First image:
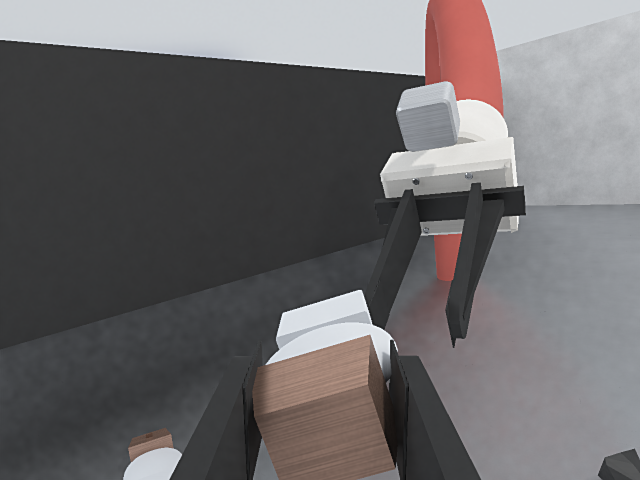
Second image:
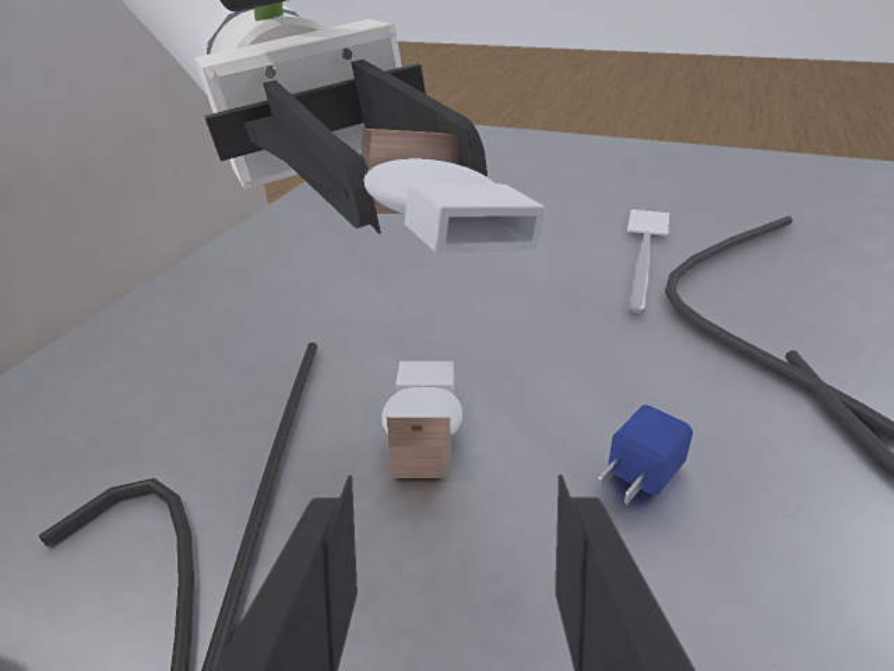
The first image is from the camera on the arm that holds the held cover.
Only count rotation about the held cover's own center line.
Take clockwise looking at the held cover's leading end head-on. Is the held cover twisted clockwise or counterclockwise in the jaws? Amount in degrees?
17 degrees clockwise

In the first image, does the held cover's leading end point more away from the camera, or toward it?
away

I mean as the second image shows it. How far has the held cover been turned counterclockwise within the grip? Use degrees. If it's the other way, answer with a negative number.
-17
